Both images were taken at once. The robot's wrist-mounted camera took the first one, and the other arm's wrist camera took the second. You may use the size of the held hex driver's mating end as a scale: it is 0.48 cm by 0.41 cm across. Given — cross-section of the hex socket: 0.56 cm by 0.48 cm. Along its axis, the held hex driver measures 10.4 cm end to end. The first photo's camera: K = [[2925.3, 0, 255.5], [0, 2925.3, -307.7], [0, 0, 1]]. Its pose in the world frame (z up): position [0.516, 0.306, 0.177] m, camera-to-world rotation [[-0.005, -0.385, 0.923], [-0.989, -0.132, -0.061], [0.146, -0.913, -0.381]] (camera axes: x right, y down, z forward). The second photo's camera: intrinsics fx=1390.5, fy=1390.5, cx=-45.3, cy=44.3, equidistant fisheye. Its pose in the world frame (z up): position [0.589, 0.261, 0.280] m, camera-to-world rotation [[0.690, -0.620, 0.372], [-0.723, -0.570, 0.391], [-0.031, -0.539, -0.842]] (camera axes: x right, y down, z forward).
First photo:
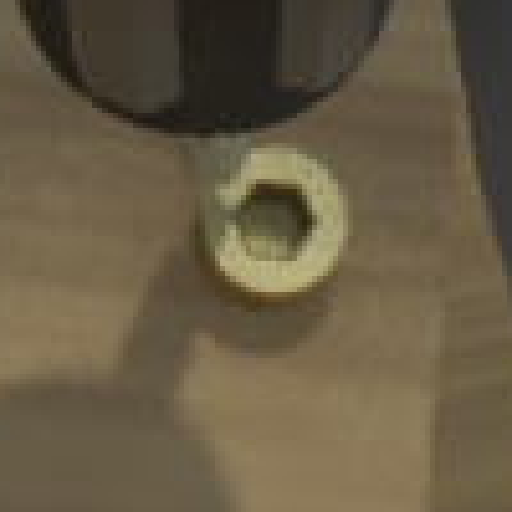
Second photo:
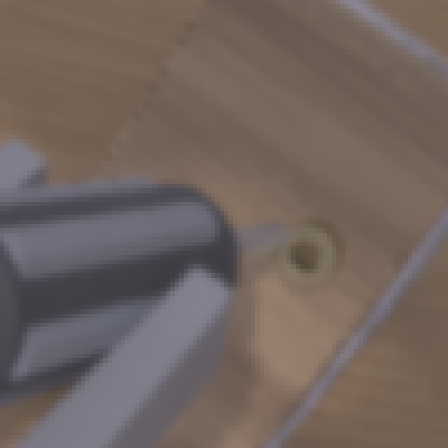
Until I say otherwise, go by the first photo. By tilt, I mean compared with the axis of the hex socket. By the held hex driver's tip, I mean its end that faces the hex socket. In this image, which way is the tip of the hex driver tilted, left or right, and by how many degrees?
Right, 6 degrees

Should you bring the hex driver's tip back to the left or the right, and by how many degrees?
The left, 6°

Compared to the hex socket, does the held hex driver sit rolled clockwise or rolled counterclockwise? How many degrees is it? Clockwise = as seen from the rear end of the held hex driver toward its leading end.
counterclockwise, 6°

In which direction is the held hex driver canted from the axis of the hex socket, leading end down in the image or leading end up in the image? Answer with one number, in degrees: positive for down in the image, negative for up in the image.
+4

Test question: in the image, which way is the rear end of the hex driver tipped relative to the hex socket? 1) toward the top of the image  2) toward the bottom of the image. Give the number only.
1

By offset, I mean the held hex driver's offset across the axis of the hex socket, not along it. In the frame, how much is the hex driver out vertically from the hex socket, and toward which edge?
3 mm, toward the top edge

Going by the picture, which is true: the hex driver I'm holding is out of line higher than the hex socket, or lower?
higher
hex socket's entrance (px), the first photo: [274, 219]
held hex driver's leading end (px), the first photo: [212, 158]
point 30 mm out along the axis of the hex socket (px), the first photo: [328, 130]
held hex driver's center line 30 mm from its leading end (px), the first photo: [208, 20]
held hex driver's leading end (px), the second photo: [277, 234]
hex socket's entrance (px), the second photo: [303, 257]
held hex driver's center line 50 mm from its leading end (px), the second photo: [145, 265]
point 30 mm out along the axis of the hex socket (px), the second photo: [245, 299]
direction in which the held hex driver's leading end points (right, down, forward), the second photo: [0.56, 0.04, 0.82]
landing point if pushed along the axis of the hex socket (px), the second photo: [287, 228]
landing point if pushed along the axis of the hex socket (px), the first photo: [205, 175]
